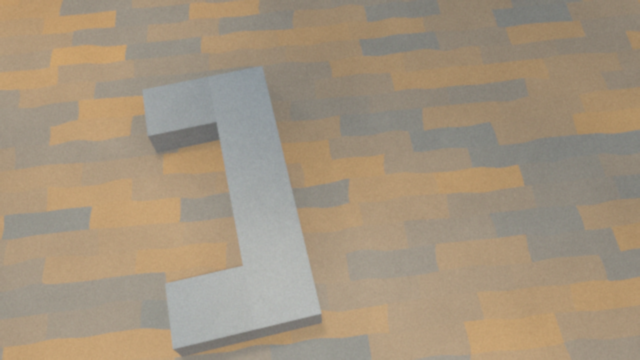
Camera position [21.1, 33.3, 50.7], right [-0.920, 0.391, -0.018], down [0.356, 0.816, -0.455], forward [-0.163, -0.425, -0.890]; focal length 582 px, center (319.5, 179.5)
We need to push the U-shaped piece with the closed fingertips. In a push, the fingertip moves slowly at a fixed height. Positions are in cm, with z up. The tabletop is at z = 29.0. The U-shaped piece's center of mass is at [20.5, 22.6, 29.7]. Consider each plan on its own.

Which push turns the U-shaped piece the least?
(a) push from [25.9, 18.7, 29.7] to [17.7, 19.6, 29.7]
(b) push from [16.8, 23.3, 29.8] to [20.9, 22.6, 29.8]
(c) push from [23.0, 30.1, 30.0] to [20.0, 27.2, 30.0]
(b)

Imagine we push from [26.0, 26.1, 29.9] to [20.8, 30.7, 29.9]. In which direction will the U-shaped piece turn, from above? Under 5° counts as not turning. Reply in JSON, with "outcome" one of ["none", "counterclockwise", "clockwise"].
{"outcome": "counterclockwise"}

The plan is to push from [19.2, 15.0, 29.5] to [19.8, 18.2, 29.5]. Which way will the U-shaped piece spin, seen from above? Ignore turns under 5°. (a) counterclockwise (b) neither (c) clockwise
b

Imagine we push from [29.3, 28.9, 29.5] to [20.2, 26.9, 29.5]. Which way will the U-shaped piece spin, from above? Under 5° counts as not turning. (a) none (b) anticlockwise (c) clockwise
b

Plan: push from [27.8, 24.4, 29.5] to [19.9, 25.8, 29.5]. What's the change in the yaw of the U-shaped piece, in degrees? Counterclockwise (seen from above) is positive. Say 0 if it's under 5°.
39

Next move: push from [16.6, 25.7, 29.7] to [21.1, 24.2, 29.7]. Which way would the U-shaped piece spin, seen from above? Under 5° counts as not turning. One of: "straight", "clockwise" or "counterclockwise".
clockwise

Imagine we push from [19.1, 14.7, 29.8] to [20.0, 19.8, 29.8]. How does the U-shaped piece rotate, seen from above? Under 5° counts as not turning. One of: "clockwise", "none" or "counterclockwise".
none

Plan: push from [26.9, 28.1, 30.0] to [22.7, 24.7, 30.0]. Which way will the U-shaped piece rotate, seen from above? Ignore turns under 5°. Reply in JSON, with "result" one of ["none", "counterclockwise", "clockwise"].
{"result": "counterclockwise"}

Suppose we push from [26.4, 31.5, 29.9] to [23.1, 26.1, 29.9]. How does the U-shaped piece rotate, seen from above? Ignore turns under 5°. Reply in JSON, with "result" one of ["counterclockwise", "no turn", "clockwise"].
{"result": "no turn"}

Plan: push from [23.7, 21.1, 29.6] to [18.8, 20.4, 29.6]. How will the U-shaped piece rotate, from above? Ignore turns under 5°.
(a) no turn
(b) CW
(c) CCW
b

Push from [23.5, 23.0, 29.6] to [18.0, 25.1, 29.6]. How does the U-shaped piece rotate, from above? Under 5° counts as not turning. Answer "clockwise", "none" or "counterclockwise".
counterclockwise

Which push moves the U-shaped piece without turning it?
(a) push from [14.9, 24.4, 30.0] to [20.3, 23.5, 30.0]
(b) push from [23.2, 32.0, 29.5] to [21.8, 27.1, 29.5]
(b)
